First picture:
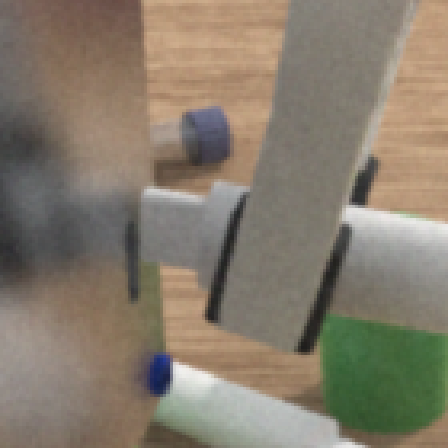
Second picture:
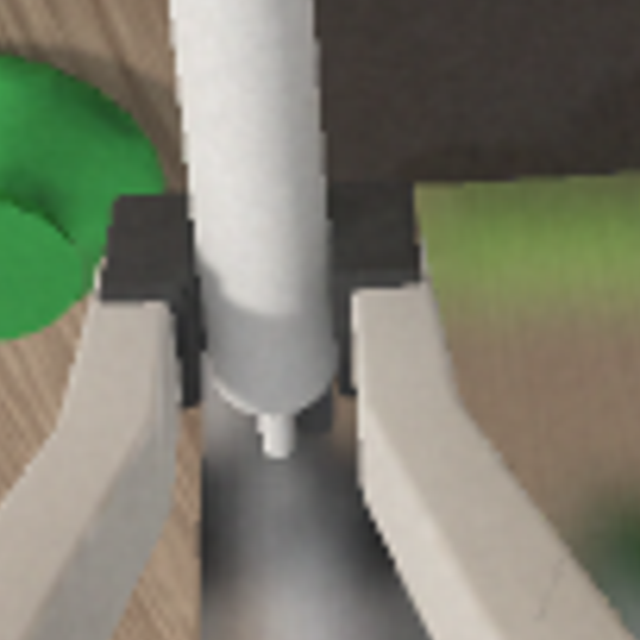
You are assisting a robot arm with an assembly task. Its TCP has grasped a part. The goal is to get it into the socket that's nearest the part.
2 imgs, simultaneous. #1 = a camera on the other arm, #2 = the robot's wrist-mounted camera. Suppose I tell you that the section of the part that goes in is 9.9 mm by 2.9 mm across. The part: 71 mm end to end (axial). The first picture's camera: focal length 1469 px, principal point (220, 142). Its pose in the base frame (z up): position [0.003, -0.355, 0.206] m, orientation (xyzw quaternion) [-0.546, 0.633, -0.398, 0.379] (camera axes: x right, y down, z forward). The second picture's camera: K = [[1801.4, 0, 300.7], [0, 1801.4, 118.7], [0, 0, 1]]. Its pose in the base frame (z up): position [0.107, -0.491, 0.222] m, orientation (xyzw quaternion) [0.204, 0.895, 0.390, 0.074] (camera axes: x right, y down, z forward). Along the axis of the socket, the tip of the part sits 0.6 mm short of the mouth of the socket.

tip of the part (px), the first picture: (143, 223)
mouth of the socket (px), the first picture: (132, 262)
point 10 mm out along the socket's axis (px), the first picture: (210, 269)
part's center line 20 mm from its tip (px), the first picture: (300, 252)
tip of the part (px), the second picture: (278, 417)
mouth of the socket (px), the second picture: (311, 386)
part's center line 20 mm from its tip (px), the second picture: (265, 269)
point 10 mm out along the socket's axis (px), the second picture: (305, 324)
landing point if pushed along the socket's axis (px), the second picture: (279, 421)
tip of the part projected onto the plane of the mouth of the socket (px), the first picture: (138, 223)

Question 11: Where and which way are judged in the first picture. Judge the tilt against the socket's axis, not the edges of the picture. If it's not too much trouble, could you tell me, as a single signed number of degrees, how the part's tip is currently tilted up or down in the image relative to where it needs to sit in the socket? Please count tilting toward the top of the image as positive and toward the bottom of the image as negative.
+6°

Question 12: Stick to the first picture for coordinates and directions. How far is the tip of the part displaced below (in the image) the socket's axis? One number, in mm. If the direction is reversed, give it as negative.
-5

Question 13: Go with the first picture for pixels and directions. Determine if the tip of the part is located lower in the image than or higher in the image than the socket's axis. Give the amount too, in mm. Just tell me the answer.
higher, 5 mm

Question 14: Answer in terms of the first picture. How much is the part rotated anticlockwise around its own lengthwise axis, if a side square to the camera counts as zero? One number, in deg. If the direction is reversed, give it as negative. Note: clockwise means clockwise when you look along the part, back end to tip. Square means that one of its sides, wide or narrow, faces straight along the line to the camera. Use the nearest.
29

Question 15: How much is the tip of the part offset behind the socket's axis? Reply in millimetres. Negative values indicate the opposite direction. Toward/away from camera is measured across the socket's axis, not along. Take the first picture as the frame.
1

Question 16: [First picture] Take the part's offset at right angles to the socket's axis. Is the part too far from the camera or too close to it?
Too far from the camera, by 1 mm.

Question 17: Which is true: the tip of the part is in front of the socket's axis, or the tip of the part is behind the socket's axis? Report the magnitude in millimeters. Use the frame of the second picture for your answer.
in front, 4 mm

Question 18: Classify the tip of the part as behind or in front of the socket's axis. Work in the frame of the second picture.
in front
